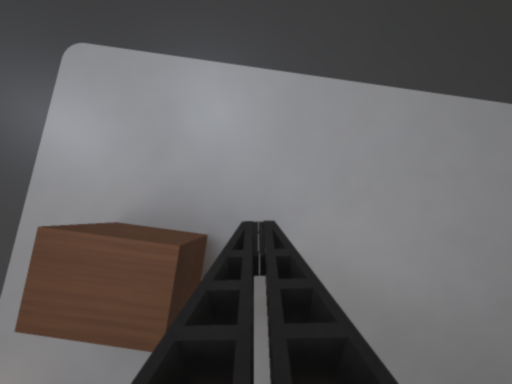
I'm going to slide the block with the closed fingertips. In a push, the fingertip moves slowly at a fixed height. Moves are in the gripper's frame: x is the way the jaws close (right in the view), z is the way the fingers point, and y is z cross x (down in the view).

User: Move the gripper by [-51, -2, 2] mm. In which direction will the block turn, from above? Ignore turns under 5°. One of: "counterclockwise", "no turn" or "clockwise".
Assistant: no turn

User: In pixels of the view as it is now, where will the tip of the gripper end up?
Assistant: [145, 227]

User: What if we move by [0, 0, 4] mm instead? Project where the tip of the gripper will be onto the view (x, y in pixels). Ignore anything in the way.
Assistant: [258, 224]

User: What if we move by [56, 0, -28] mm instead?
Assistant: [425, 281]

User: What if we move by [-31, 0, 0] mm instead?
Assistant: [189, 232]

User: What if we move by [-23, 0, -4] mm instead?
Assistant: [204, 239]

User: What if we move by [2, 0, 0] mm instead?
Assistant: [263, 231]

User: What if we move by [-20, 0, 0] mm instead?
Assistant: [213, 232]
